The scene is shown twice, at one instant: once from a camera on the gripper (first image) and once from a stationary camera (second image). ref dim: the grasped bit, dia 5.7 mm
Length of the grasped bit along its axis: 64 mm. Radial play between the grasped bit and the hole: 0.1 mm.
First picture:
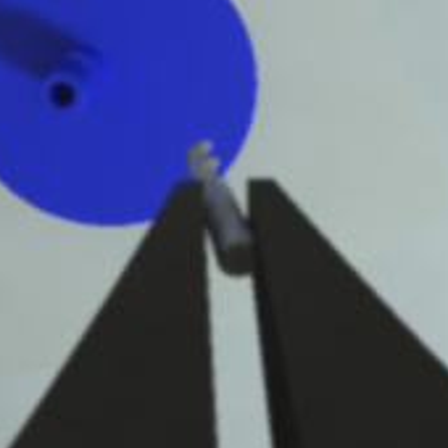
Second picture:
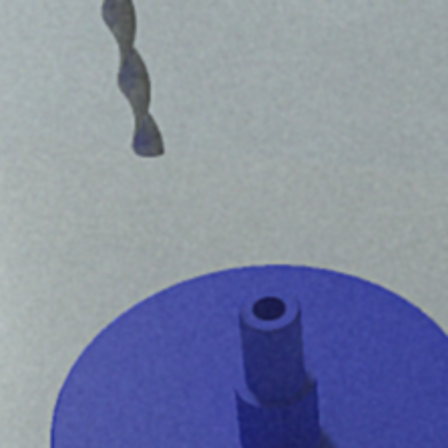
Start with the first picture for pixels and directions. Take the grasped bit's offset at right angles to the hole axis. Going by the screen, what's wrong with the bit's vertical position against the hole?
It's low
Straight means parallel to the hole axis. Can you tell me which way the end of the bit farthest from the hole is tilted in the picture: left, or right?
Right
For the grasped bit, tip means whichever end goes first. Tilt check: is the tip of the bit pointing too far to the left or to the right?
left
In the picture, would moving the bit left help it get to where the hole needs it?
Yes
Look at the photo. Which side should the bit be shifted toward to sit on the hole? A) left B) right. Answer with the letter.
A
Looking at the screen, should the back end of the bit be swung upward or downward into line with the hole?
downward
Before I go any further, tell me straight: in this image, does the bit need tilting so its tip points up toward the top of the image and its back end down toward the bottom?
Yes
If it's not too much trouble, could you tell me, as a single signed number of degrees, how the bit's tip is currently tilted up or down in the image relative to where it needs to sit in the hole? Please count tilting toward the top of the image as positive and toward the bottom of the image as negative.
-2°
